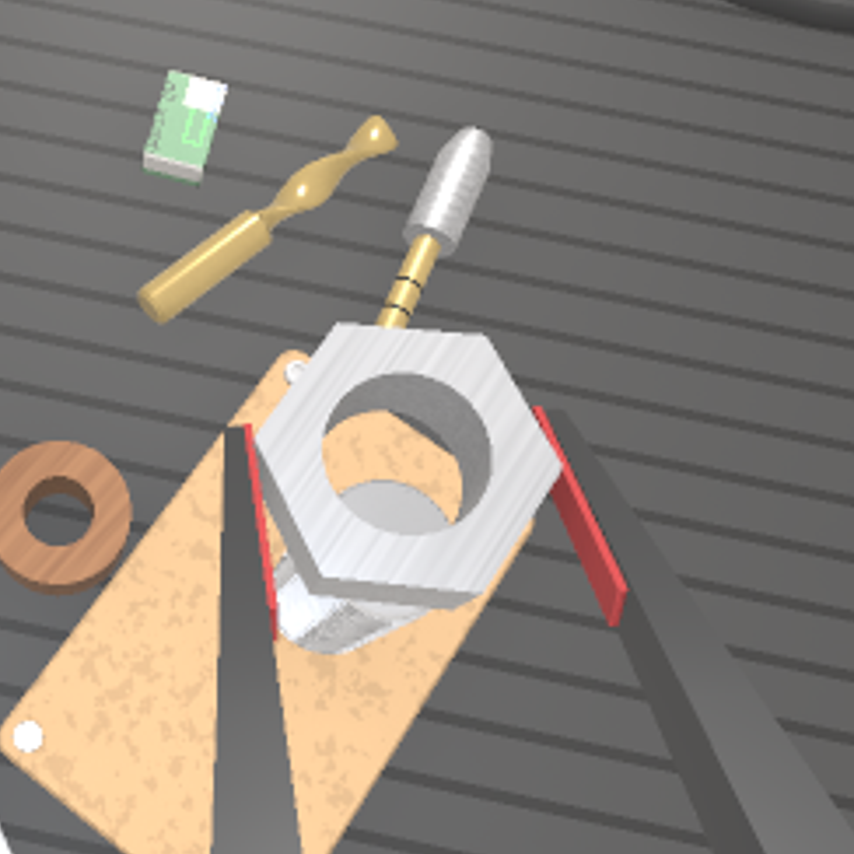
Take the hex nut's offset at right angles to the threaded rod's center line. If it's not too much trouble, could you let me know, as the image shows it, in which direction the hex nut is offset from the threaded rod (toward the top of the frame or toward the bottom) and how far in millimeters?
Toward the top of the frame, 10 mm
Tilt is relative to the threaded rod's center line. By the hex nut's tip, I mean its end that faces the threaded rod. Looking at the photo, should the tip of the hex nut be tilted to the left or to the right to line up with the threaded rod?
To the left.
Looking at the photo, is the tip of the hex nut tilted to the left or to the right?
To the right.
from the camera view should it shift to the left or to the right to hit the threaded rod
to the right
